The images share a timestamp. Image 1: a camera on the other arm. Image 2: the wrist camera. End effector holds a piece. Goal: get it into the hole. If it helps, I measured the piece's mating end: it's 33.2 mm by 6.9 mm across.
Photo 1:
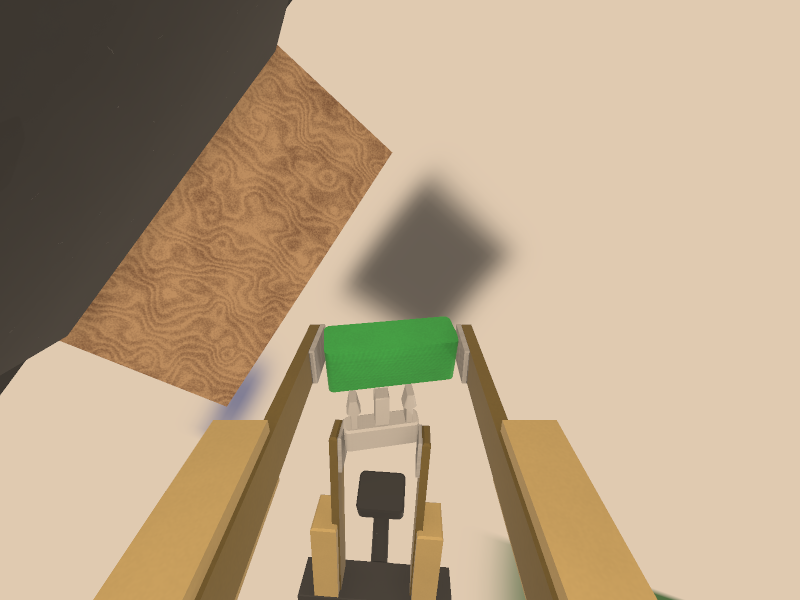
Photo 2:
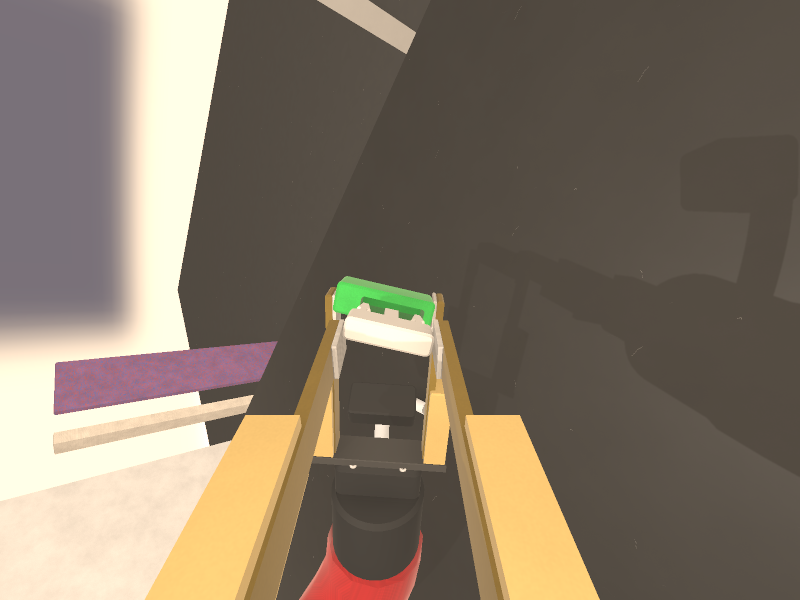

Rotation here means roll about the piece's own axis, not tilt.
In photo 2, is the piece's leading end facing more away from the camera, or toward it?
Away
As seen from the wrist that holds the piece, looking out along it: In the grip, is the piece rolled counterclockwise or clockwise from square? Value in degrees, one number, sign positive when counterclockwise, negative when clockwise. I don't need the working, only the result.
-13
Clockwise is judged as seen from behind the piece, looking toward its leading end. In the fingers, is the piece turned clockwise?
Yes
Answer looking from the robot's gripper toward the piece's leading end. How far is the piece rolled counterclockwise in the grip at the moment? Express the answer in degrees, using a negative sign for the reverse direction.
-13
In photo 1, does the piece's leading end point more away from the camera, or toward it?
Toward
